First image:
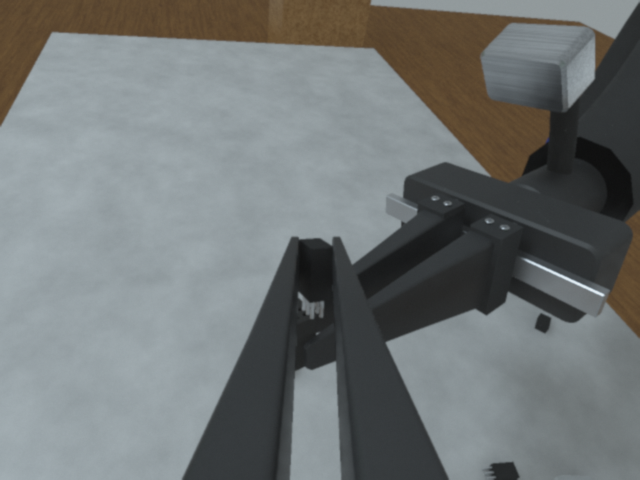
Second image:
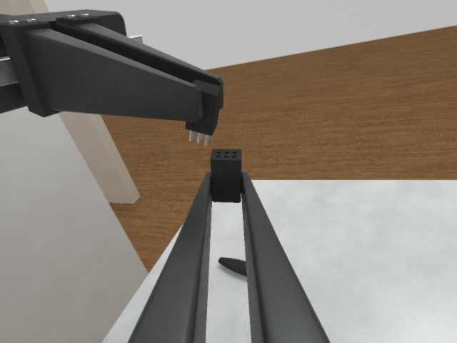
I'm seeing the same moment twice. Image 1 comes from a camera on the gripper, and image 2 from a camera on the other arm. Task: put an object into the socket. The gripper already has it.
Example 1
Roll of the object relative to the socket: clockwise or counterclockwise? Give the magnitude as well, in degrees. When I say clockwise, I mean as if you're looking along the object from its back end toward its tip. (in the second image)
10° clockwise

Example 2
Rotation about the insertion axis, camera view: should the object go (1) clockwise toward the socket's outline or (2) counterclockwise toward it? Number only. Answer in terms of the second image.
2

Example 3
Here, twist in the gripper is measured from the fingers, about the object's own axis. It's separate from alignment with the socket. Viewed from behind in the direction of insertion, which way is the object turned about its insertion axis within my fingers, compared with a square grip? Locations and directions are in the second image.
Anticlockwise

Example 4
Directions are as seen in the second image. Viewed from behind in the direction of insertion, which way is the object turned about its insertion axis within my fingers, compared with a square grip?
Anticlockwise

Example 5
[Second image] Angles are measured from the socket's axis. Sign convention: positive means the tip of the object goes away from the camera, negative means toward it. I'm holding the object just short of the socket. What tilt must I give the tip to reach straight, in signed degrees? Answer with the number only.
-12

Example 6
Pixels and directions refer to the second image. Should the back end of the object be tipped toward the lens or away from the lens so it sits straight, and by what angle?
Away from the lens, 12°

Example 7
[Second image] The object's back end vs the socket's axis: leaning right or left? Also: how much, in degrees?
9° right

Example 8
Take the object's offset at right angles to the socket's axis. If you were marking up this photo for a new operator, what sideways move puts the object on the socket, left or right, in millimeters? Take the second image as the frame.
Right, 11.5 mm

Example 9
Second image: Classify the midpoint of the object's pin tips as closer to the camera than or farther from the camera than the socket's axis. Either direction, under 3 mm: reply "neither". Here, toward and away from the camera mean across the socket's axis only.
neither

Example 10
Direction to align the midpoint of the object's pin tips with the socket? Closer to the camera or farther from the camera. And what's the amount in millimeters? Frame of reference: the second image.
1.4 mm closer
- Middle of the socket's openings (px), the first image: [296, 310]
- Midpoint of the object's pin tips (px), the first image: [312, 313]
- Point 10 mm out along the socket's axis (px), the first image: [295, 289]
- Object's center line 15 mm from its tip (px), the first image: [314, 272]
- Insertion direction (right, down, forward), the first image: [-0.01, 0.87, 0.50]
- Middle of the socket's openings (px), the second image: [226, 154]
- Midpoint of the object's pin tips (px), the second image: [199, 140]
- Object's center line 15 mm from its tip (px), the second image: [203, 110]
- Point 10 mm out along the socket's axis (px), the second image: [226, 134]
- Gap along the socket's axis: 6.8 mm
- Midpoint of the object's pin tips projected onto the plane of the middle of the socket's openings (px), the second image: [200, 153]
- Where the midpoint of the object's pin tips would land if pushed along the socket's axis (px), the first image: [312, 328]

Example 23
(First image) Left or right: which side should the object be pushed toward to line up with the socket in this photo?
left

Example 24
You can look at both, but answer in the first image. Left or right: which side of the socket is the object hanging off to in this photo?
right

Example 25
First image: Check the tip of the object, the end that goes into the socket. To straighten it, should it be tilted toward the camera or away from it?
Away from it

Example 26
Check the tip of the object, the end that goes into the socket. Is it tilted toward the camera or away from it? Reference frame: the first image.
Toward the camera
